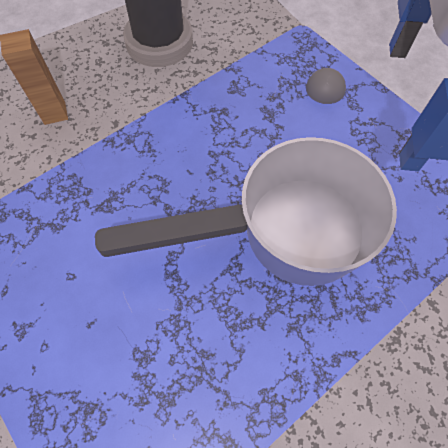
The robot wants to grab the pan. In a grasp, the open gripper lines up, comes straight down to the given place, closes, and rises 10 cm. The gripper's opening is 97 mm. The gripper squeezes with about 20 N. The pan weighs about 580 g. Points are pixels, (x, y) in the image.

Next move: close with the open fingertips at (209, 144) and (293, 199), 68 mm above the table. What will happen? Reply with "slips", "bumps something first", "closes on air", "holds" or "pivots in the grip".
closes on air
